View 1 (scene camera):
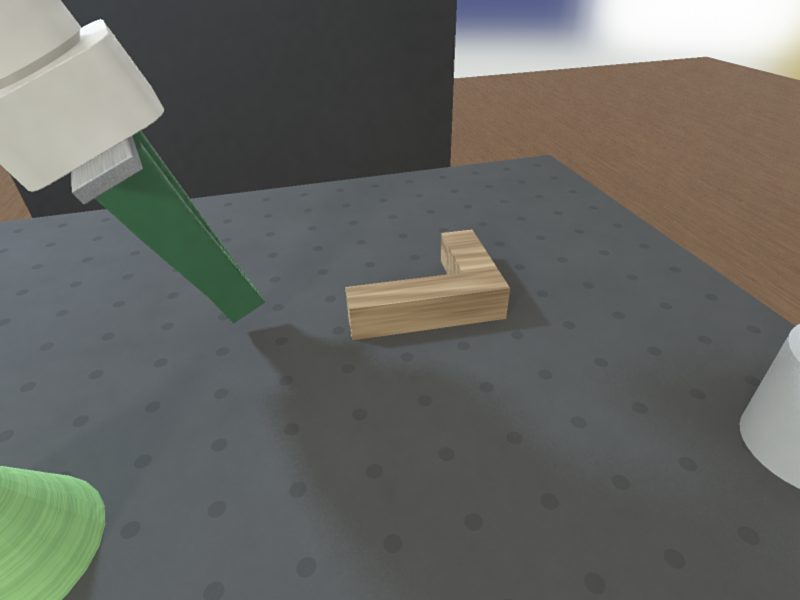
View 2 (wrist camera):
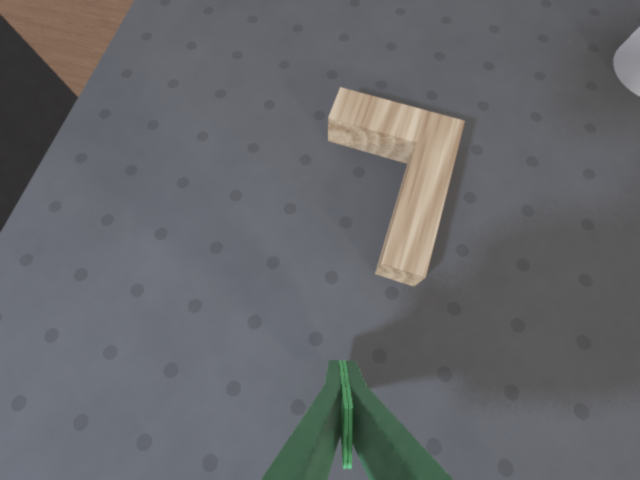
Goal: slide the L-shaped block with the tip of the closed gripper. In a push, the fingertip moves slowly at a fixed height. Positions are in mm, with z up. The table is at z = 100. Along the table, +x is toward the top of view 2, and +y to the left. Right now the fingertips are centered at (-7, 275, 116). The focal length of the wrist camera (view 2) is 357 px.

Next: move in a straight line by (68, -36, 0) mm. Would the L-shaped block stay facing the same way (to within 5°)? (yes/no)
no
